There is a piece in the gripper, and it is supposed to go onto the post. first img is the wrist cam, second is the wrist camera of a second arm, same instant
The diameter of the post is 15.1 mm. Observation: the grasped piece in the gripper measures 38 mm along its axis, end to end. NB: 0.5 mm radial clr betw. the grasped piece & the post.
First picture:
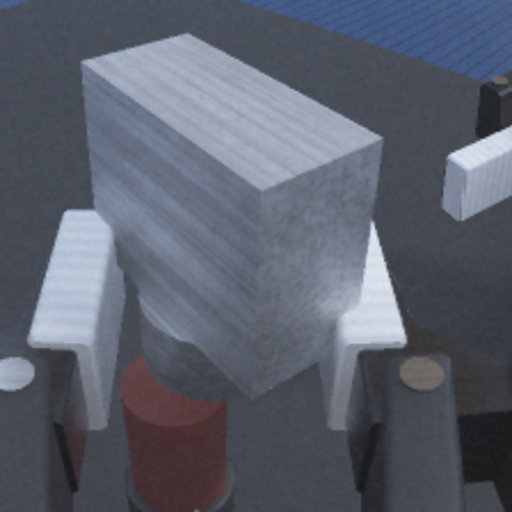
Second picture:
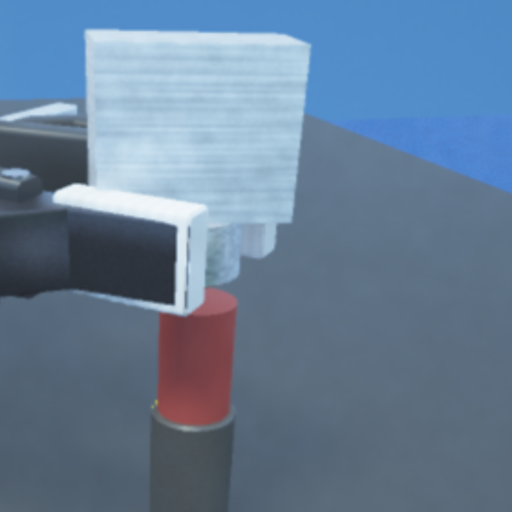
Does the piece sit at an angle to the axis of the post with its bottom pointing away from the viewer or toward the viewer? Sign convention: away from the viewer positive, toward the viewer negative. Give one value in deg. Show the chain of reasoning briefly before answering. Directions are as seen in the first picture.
Bottom at [216, 348]
30 mm back along its center line: [216, 157]
If it were straight, that would be at [215, 158]
The difference has a component of 0.7 px away from the viewer
At about 4.77 px/mm, that's 0.7 / 4.77 = 0.1 mm
Its tail end leans asin(0.1 / 30) = 0° that way
=> 0
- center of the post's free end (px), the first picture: [173, 384]
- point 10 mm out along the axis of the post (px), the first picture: [170, 335]
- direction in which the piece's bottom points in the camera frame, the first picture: [0.00, 0.89, 0.45]
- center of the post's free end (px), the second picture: [198, 300]
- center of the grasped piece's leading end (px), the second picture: [185, 270]
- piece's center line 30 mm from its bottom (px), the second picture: [193, 90]
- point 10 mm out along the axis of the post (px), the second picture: [200, 249]
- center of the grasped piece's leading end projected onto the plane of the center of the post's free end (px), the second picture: [184, 310]
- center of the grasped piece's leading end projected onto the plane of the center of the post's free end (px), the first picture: [216, 385]
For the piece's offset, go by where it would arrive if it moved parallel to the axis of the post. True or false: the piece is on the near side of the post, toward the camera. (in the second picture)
True
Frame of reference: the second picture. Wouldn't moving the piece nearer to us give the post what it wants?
No
